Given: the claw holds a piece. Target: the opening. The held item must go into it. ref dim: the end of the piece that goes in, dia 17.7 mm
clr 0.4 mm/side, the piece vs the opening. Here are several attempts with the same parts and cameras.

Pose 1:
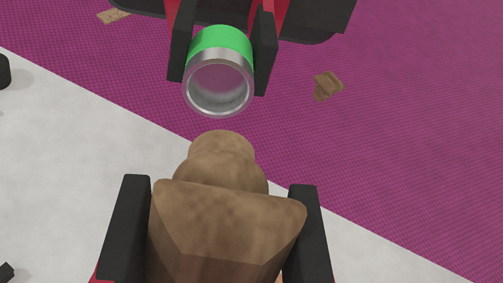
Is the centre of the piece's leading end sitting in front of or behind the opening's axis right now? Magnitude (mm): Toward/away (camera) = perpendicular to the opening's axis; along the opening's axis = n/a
3.1 mm behind
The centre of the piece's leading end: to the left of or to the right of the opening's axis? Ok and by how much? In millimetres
2.2 mm right
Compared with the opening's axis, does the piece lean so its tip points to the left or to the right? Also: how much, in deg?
0°
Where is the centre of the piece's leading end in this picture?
(221, 153)
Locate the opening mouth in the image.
(217, 90)
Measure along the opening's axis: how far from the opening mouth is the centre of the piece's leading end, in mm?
24.9 mm

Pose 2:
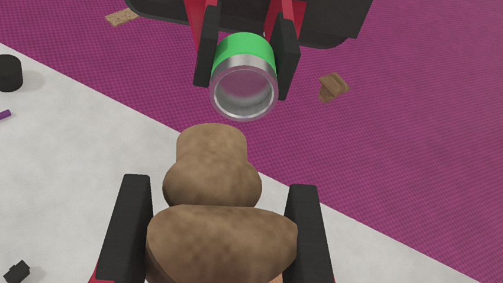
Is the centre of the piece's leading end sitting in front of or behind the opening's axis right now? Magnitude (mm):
8.2 mm in front
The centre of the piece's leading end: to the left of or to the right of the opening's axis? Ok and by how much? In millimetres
8.8 mm left
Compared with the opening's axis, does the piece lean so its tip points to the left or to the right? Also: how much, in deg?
4° left
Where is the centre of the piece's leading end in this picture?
(211, 139)
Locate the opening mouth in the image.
(243, 94)
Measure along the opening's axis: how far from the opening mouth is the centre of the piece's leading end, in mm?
31.8 mm

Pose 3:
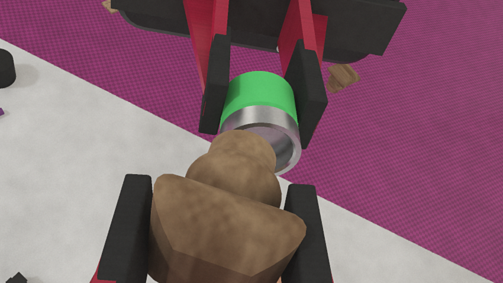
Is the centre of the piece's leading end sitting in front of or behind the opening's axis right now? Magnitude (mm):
3.6 mm in front
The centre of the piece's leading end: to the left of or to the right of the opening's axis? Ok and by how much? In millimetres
4.4 mm left
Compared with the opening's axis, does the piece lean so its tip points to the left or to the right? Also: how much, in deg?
12° right
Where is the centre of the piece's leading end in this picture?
(243, 153)
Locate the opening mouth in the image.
(259, 152)
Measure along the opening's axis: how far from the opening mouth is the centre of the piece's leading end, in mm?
3.6 mm

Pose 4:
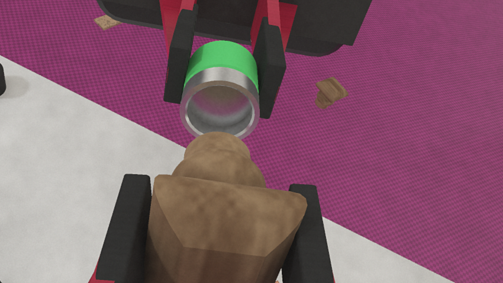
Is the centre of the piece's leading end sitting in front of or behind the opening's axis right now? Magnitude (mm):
5.8 mm behind
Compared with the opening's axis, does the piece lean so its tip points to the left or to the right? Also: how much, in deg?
2° left
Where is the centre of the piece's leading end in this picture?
(217, 156)
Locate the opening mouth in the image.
(219, 114)
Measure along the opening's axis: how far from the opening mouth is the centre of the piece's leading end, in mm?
11.2 mm

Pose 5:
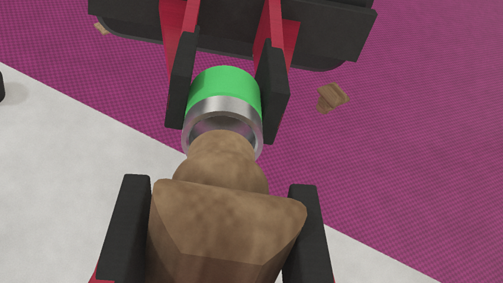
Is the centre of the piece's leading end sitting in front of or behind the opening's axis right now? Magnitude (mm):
0.0 mm
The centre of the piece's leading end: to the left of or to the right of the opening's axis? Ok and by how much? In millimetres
0.0 mm
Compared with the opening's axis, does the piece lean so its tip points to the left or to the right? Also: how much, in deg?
0°
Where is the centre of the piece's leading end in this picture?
(221, 153)
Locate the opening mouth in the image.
(221, 143)
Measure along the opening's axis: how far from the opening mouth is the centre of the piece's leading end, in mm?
4.0 mm

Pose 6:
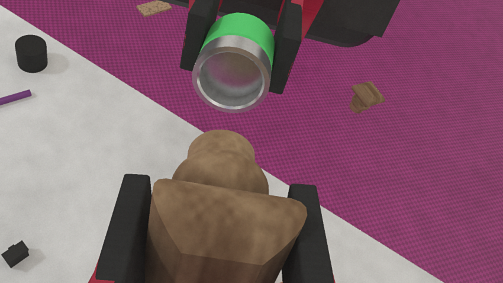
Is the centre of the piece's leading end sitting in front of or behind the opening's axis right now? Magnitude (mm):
10.2 mm behind
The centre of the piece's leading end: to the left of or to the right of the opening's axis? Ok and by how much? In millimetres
2.5 mm right
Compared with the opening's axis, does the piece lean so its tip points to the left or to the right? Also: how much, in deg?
7° left
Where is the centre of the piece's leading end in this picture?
(221, 153)
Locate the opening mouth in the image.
(230, 81)
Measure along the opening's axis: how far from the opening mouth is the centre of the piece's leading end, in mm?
19.1 mm
